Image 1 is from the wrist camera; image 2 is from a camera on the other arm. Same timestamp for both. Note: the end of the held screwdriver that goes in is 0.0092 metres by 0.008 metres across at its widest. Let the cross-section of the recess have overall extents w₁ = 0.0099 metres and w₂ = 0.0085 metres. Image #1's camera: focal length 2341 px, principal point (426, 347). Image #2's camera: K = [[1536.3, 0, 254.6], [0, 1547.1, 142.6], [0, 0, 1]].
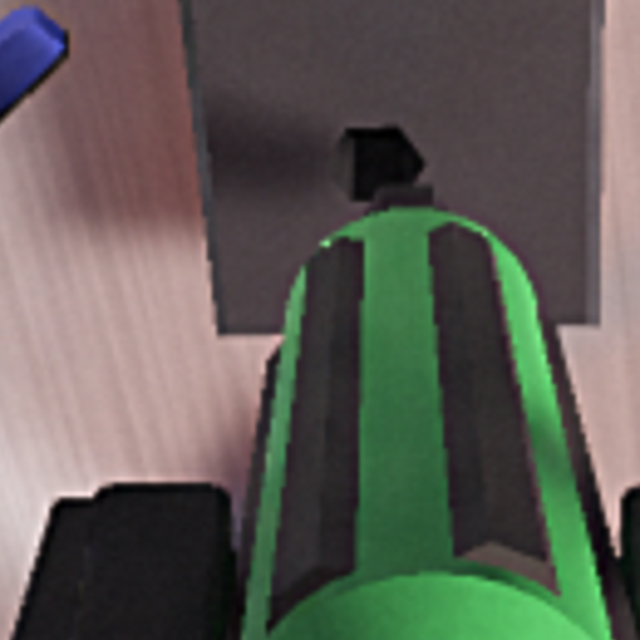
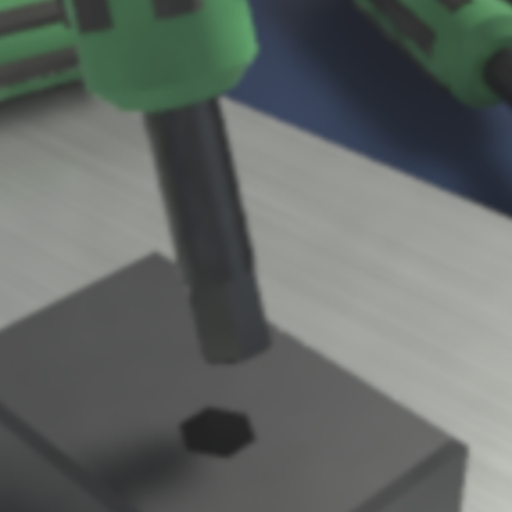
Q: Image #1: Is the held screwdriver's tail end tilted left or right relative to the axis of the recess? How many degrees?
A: right, 1 deg
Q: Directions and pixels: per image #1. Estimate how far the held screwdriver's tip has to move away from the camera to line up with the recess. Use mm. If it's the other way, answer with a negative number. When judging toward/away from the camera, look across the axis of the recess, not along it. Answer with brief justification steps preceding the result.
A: Image #1: tip at (407, 225), recess at (375, 164)
Image #2: tip at (237, 352), recess at (217, 432)
Let g be the gap along the axis, d the offset away from image #1's camera, and s the offset to the right in image #1
s ≈ 3.1 mm
In image #1 it looks 5.4 mm out along the axis: 0.56 g + 0.83 d - 0.01 s = 5.4
In image #2 it looks 9.2 mm out along the axis: 0.76 g - 0.49 d + 0.42 s = 9.2
Solving: g = 10.2 mm, d = -0.3 mm
Answer: +0.3
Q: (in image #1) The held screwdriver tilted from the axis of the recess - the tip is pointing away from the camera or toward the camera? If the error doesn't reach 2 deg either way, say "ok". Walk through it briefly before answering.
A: Tip at (407, 225)
50 mm back along its center line: (415, 394)
If it were straight, that would be at (402, 615)
The difference has a component of 187.7 px toward the camera
At about 10.18 px/mm, that's 187.7 / 10.18 = 18.4 mm
Its tail end leans asin(18.4 / 50) = 22° that way, so its tip points away from the camera
Answer: away
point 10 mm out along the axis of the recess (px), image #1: (373, 226)
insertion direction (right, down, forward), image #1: [0.00, -0.62, 0.78]
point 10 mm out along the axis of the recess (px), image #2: (218, 365)
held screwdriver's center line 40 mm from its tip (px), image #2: (160, 20)
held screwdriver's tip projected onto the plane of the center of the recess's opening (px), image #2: (235, 419)
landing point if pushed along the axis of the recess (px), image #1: (407, 162)
